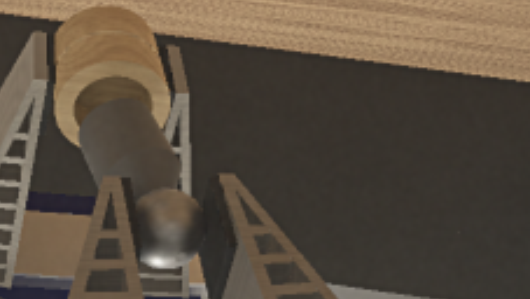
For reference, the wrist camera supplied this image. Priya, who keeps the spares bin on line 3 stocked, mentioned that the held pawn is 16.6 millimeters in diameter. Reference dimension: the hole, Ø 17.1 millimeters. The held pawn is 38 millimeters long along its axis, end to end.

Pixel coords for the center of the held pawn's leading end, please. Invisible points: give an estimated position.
[115, 128]
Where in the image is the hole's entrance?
[113, 108]
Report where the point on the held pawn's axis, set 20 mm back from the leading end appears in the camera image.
[147, 191]
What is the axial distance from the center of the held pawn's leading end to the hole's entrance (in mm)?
4.4
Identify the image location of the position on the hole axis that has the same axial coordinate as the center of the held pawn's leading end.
[115, 121]
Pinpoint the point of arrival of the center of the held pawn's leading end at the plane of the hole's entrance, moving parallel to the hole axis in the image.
[113, 115]
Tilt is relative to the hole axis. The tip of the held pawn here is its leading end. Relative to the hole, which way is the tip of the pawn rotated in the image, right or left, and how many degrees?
Left, 12 degrees
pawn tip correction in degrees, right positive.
12
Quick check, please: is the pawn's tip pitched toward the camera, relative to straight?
Yes
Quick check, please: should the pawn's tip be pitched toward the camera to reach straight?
No
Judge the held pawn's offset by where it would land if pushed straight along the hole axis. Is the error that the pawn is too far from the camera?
Yes
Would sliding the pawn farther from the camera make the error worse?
Yes
